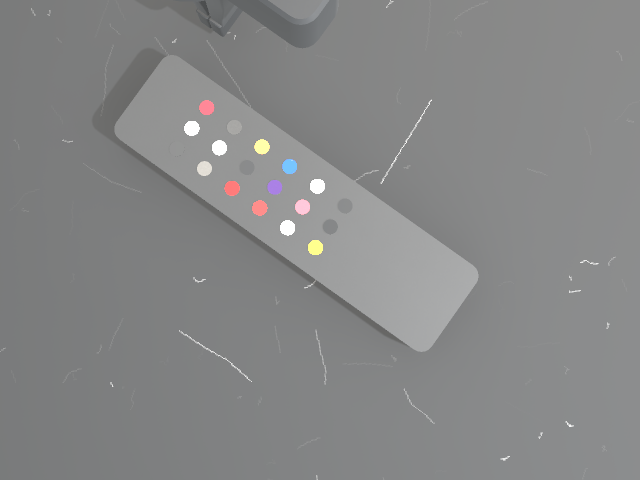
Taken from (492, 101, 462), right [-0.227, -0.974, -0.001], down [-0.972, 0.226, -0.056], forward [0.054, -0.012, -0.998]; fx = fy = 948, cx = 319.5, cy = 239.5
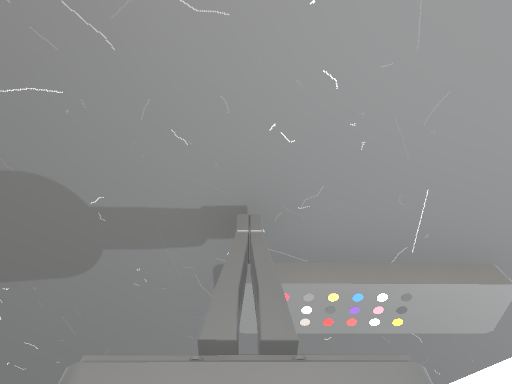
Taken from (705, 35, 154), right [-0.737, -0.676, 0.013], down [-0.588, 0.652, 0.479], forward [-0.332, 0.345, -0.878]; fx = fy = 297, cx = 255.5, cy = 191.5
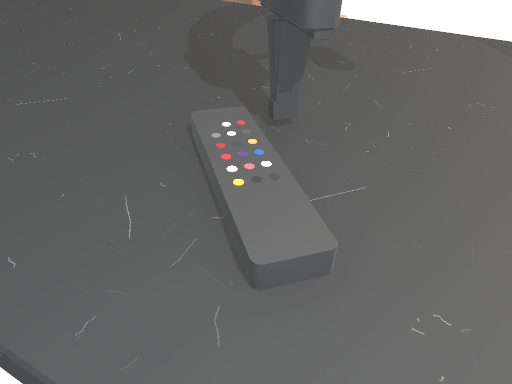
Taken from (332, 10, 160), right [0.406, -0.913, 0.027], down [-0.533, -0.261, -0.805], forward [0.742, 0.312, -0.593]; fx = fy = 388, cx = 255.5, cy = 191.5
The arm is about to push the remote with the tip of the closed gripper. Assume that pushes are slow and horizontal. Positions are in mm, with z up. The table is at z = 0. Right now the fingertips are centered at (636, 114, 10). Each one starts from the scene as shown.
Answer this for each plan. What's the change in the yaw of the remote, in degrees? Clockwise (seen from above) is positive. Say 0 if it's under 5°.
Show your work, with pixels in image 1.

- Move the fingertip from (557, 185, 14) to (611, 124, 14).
Center of mass: (296, 204)
Path: (117, 197) to (217, 60)
Looking along the push, its line passes 70 mm left of the center of mass.
Pushing on the left turns it clockwise.
Answer: 34

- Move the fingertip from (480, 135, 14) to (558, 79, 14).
Center of mass: (296, 204)
Path: (255, 334) to (334, 146)
Looking along the push, its line passes 6 mm right of the center of mass.
Pushing on the right turns it counterclockwise.
Answer: -24

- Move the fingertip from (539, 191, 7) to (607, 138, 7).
Center of mass: (296, 204)
Path: (115, 239) to (193, 78)
Looking along the push, its line passes 72 mm left of the center of mass.
Pushing on the left turns it clockwise.
Answer: 28

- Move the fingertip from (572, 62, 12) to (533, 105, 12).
Center of mass: (296, 204)
Path: (362, 111) to (291, 209)
The line of the push goes through the center of mass.
That leaves almost no lever to turn it.
Answer: 0

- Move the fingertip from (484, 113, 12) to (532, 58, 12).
Center of mass: (296, 204)
Path: (298, 314) to (389, 189)
Looking along the push, its line passes 32 mm right of the center of mass.
Pushing on the right turns it counterclockwise.
Answer: -38

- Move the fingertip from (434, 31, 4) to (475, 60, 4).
Center of mass: (296, 204)
Path: (489, 376) to (410, 307)
Looking along the push, its line passes 1 mm left of the center of mass.
That leaves almost no lever to turn it.
Answer: 0

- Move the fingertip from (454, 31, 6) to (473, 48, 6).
Center of mass: (296, 204)
Path: (480, 336) to (437, 305)
The line of the push goes through the center of mass.
That leaves almost no lever to turn it.
Answer: 0

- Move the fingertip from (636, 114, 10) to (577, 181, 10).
Center of mass: (296, 204)
Path: (226, 9) to (118, 157)
Looking along the push, its line passes 83 mm right of the center of mass.
Pushing on the right turns it counterclockwise.
Answer: -31
